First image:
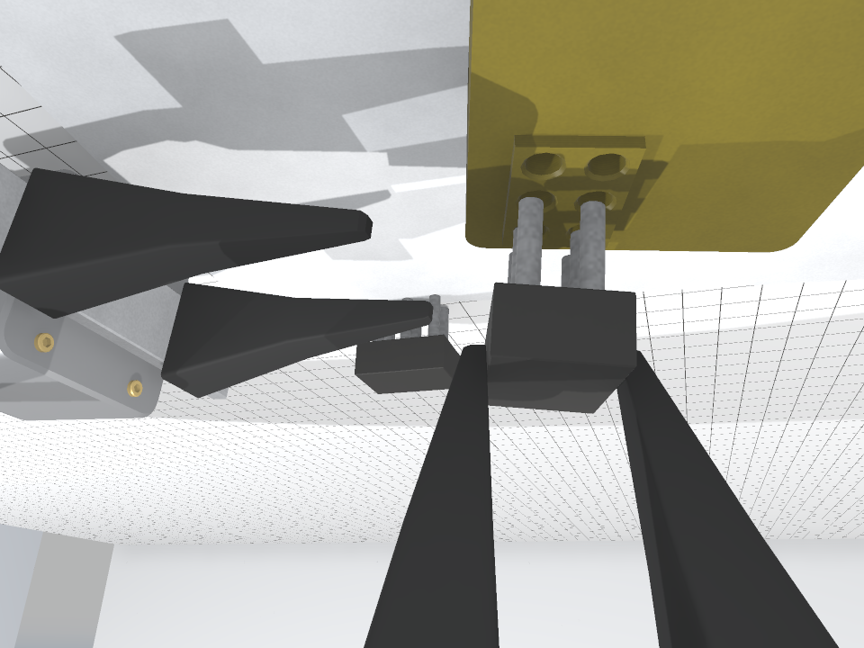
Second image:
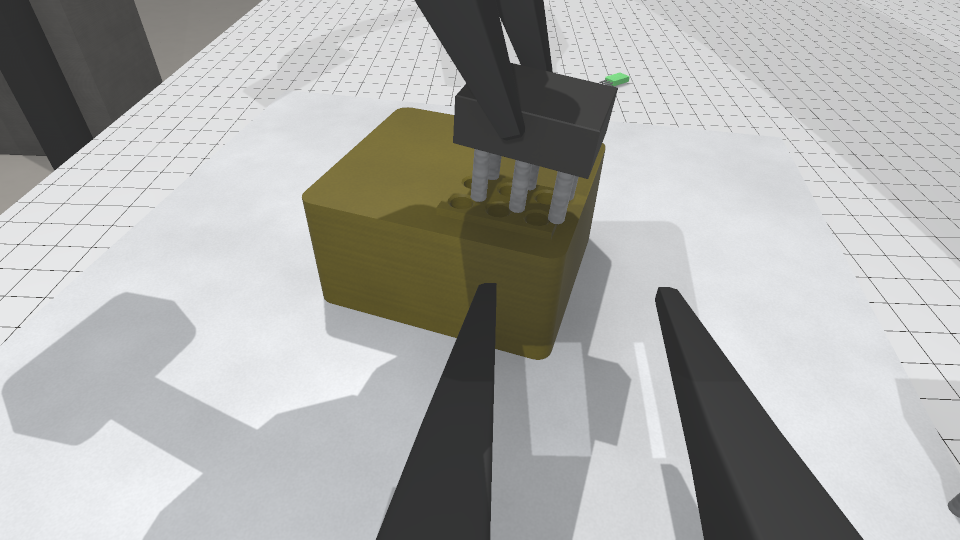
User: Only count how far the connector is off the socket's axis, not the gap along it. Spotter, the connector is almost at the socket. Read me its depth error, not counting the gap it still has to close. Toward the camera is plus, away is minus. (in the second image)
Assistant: +3 mm
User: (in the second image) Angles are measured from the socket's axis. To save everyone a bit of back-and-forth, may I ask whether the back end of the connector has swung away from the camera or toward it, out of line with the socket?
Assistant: Toward
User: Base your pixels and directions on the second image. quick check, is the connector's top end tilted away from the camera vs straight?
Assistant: no
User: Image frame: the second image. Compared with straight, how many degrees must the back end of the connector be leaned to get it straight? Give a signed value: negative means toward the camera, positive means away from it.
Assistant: +4°
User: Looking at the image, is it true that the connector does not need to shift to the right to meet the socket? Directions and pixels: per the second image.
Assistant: Yes
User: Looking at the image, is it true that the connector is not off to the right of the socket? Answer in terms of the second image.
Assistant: No
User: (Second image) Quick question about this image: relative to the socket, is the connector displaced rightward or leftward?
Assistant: It's displaced rightward.
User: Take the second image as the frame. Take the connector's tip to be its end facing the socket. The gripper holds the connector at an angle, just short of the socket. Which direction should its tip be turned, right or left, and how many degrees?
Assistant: Right, 3 degrees
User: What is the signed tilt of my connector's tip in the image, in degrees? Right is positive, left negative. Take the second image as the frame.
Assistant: -3°
